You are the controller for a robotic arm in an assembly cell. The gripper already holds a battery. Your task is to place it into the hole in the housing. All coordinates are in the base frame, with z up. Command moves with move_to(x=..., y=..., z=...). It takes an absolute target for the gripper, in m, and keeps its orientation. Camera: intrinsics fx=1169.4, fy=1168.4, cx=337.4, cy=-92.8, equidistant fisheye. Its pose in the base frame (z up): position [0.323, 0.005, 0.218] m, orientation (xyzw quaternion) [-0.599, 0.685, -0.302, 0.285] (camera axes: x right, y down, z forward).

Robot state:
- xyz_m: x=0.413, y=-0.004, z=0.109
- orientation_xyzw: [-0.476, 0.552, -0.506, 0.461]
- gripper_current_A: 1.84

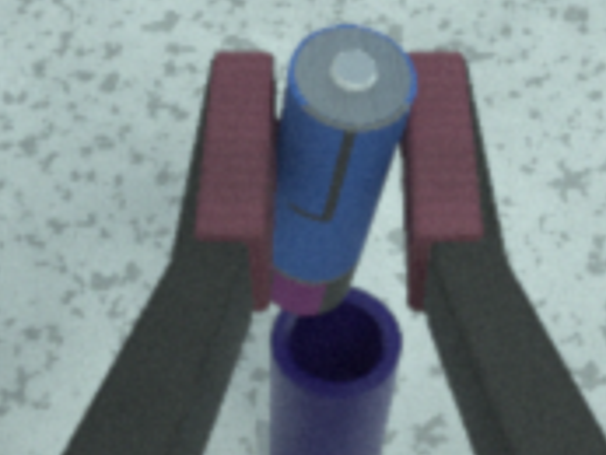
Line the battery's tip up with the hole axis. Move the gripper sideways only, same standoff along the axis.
move_to(x=0.410, y=-0.009, z=0.109)

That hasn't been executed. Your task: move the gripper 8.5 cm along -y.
move_to(x=0.413, y=-0.089, z=0.109)

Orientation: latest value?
[-0.476, 0.552, -0.506, 0.461]
